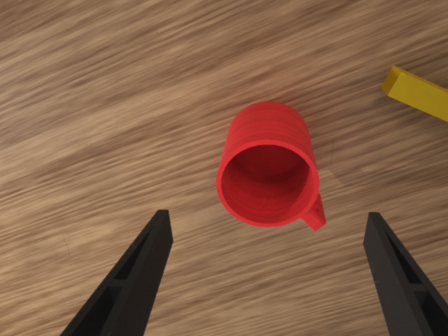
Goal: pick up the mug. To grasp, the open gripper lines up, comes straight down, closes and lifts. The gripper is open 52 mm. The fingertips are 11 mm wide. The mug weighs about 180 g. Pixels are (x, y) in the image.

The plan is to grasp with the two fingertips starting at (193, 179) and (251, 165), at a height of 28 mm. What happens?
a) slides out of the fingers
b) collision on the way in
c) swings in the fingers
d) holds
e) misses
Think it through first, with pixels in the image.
Way in: clear.
The fingers overlap it by 48 mm from their tips.
Width at the pads: 5 mm
Once gripped, the pads press on it about 10° from head-on.
Weight: about 180 g
Center of mass: (273, 162), 37 mm horizontally from the middle of where it's gripped
The pads can hold that.
Answer: d
